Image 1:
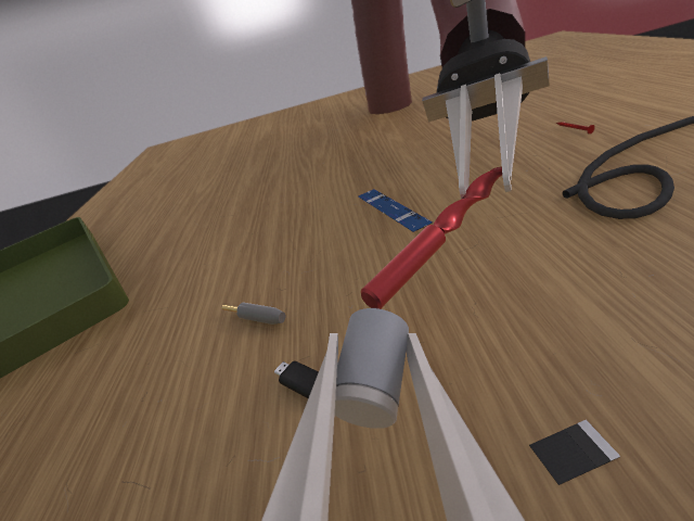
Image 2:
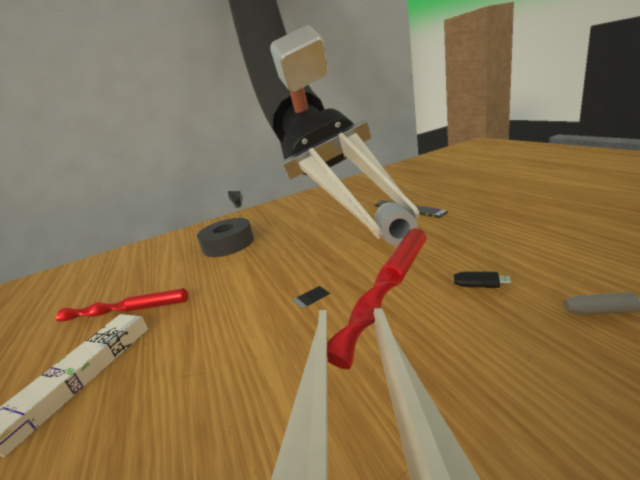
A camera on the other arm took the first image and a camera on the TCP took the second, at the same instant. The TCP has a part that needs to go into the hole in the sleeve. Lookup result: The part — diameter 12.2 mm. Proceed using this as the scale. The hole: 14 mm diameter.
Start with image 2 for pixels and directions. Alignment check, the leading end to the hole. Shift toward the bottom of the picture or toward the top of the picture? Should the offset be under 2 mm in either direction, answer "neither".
neither

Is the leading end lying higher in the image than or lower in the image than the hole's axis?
Lower

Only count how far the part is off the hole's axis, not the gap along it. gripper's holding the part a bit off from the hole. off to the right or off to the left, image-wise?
to the right

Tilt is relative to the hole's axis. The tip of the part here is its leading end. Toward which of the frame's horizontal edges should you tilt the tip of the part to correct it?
Toward the bottom edge

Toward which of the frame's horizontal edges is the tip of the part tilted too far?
Toward the top edge
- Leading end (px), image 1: [369, 300]
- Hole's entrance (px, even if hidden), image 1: [378, 326]
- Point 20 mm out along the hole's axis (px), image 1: [386, 288]
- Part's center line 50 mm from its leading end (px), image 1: [433, 236]
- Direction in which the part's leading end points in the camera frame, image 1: [-0.67, 0.59, -0.45]
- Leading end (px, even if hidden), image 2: [416, 236]
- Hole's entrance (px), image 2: [399, 228]
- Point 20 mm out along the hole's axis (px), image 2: [406, 236]
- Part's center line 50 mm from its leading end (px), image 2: [392, 273]
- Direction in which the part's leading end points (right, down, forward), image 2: [0.47, -0.39, 0.79]
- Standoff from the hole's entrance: 15.1 mm
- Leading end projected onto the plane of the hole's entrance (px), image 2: [411, 230]
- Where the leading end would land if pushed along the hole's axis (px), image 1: [362, 329]
